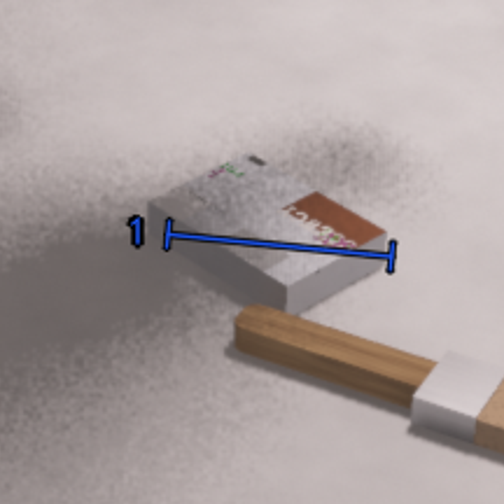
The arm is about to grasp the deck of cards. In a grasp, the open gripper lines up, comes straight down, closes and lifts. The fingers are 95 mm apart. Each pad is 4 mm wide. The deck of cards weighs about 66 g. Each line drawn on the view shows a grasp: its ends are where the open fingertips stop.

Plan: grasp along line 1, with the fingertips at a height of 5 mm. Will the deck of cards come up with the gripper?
No.
